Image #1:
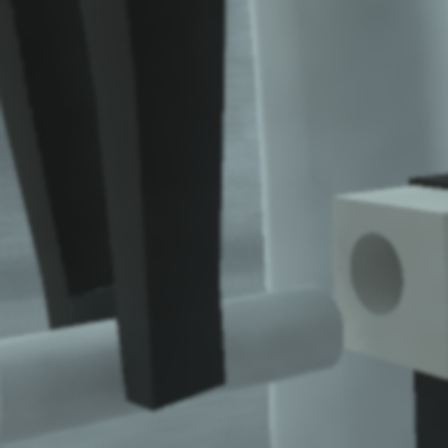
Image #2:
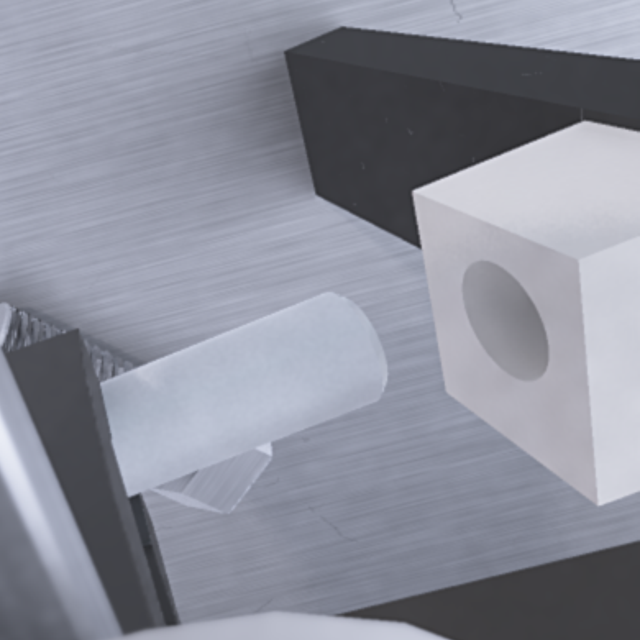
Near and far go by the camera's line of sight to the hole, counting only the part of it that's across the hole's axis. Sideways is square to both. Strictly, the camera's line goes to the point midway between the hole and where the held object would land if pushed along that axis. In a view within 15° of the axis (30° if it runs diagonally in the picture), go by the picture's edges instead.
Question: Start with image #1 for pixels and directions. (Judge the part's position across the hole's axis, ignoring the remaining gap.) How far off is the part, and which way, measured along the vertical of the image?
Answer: 7.5 mm toward the bottom
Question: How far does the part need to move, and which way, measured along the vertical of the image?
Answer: 7.5 mm toward the top
